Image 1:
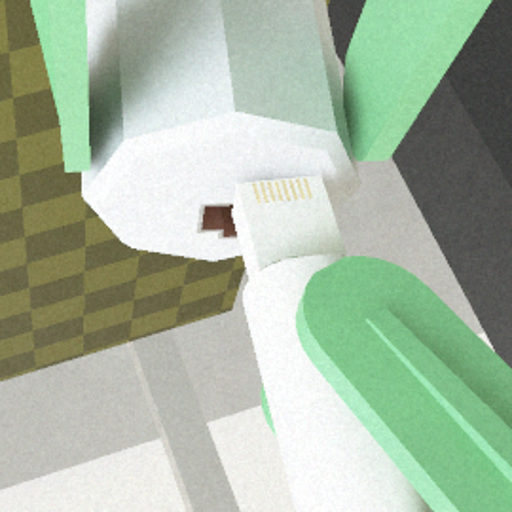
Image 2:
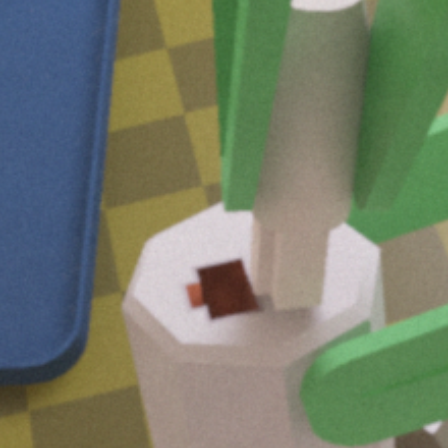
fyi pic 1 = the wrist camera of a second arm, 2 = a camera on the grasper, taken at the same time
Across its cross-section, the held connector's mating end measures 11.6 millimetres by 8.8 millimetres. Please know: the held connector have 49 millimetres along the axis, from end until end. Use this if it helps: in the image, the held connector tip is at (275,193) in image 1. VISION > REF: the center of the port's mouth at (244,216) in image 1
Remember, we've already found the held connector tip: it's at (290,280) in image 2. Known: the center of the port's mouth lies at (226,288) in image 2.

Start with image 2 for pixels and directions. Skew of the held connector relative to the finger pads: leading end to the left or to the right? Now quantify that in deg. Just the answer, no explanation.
0°
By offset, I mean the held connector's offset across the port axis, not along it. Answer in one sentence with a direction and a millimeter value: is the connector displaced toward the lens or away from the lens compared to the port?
It is displaced 2.0 mm toward the lens.
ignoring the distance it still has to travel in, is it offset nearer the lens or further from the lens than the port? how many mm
nearer the lens, 2.0 mm
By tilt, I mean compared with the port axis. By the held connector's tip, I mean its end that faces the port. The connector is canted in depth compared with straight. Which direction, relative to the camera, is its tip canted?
Away from the camera
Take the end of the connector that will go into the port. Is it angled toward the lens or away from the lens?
Away from the lens
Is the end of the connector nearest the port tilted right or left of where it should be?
left
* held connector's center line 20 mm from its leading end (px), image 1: (312,316)
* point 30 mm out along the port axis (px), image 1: (270,418)
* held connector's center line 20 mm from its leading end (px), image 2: (299,172)
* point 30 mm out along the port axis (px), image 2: (198,117)
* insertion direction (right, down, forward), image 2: [0.16, 0.82, 0.54]
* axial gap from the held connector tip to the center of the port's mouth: 1.5 mm
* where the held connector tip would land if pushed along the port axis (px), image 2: (291,288)
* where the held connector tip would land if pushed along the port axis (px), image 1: (274,183)
